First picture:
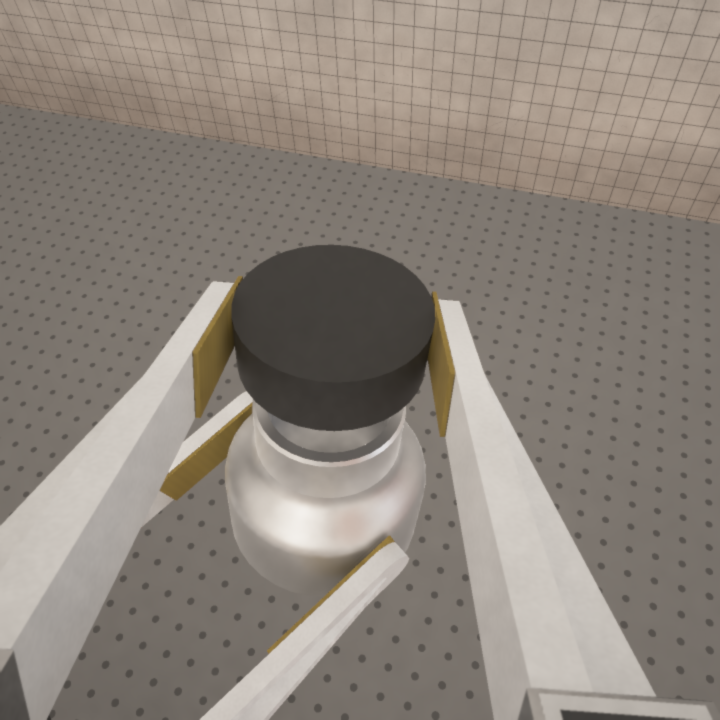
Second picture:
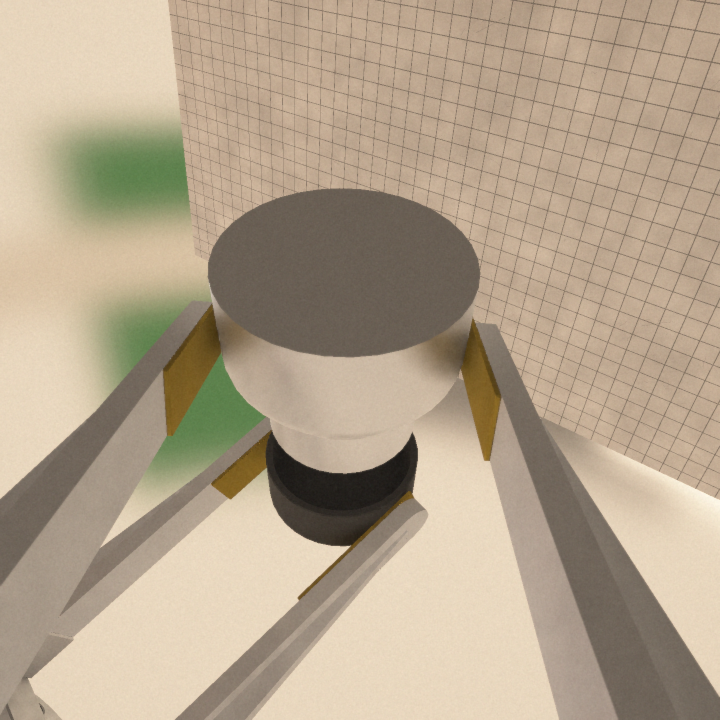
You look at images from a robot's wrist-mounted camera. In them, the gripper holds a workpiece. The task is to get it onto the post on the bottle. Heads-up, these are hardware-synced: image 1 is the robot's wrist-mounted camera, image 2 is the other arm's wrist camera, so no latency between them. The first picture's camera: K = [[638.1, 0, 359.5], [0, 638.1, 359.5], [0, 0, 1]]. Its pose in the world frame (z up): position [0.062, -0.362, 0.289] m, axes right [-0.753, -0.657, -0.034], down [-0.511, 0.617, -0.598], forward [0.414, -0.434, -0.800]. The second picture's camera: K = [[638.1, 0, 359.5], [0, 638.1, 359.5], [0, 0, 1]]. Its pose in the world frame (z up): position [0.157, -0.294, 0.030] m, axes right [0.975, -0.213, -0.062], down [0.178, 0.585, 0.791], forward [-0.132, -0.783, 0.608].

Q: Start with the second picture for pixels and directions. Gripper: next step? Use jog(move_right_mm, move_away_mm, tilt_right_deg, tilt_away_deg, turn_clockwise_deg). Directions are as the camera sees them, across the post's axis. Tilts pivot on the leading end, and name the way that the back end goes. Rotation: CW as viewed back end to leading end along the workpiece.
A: jog(0.0, 0.0, 0, 0, 0)
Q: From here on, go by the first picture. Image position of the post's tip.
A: (329, 400)
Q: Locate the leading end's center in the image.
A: (332, 356)
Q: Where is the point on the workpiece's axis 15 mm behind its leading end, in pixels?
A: (334, 310)
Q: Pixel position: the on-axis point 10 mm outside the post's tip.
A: (331, 374)
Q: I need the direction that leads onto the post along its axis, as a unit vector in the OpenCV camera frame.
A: [-0.07, 0.69, 0.72]
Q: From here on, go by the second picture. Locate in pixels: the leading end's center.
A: (342, 449)
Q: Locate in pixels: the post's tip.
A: (342, 414)
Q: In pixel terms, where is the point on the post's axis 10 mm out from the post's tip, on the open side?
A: (342, 436)
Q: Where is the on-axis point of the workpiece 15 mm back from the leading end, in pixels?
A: (341, 478)
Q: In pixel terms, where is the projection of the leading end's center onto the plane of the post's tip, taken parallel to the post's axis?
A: (342, 414)
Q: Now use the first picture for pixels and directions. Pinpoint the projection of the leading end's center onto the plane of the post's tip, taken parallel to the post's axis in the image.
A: (329, 400)
